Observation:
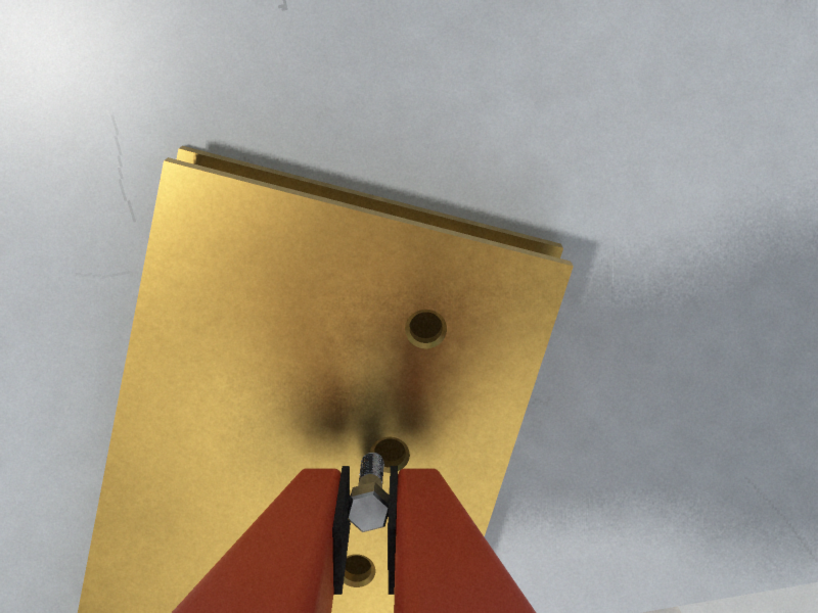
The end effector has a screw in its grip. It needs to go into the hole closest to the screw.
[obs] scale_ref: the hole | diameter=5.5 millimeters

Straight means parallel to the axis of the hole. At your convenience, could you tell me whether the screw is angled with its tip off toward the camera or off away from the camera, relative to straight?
Away
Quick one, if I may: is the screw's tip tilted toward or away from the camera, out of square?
Away
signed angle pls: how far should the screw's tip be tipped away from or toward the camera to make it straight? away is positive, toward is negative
-4°
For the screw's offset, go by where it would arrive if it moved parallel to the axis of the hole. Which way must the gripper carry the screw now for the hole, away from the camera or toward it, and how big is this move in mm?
Toward the camera, 1.4 mm.
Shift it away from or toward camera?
Toward
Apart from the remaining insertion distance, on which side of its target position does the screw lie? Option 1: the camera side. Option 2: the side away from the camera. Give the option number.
2
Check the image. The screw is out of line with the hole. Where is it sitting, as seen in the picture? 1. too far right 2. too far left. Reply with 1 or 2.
2
